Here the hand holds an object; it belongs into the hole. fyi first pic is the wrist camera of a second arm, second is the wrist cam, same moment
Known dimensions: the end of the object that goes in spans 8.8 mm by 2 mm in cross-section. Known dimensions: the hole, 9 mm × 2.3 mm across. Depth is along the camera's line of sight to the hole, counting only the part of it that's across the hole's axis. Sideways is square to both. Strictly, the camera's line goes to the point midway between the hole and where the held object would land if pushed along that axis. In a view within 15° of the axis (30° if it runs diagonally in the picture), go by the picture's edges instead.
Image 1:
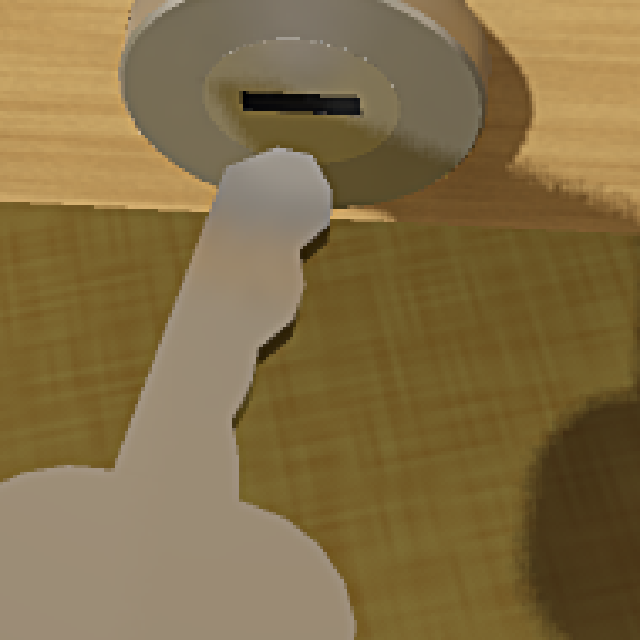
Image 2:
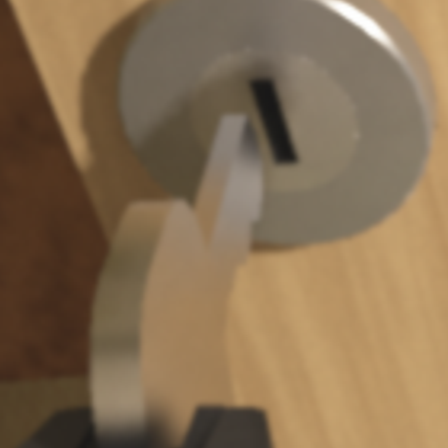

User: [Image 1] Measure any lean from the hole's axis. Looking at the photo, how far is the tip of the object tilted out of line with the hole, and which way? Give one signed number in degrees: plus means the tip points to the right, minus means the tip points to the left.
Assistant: 8°

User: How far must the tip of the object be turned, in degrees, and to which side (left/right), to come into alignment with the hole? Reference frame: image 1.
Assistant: 8 degrees, left

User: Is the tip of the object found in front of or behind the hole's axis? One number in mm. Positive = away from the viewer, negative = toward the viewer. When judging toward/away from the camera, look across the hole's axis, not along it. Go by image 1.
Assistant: 1.6

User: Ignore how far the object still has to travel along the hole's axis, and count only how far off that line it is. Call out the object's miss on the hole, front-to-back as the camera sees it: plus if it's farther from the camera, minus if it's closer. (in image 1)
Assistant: +1.6 mm

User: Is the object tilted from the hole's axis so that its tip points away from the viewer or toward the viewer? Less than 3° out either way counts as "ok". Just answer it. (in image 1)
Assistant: away

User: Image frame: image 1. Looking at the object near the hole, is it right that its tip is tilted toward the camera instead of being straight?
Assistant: No
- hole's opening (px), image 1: (301, 103)
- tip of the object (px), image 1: (293, 160)
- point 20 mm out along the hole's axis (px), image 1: (269, 331)
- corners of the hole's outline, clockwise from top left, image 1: (240, 90), (360, 96), (361, 115), (242, 109)
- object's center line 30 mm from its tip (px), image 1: (178, 498)
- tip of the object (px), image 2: (247, 147)
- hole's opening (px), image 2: (274, 122)
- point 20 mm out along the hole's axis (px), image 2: (229, 255)
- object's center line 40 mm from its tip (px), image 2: (180, 388)
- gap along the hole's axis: 4.1 mm
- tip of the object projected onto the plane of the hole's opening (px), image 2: (256, 121)
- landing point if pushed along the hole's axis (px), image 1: (299, 116)
